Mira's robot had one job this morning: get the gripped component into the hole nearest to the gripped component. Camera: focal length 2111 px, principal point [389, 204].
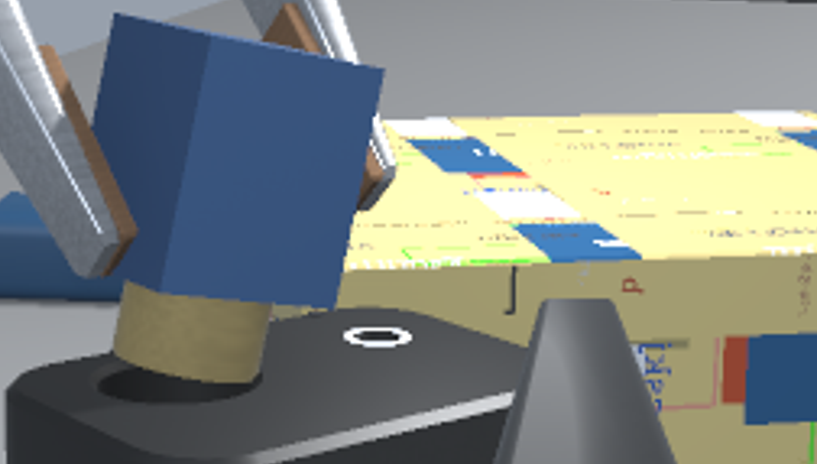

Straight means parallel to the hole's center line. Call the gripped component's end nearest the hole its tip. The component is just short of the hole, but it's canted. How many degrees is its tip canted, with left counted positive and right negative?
+12°

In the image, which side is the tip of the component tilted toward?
Left

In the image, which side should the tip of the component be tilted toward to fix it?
Right

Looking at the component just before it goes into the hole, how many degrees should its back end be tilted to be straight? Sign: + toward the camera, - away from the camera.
+6°

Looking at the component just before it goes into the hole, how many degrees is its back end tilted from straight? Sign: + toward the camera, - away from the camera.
-6°

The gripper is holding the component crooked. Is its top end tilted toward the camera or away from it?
away

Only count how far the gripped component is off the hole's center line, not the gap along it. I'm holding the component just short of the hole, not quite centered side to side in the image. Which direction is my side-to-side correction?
Leftward.
